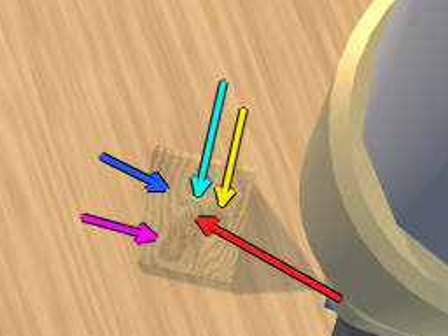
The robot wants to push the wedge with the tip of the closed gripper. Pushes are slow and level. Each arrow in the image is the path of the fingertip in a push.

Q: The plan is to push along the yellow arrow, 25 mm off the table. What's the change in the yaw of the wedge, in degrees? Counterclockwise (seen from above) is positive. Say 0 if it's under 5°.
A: -32
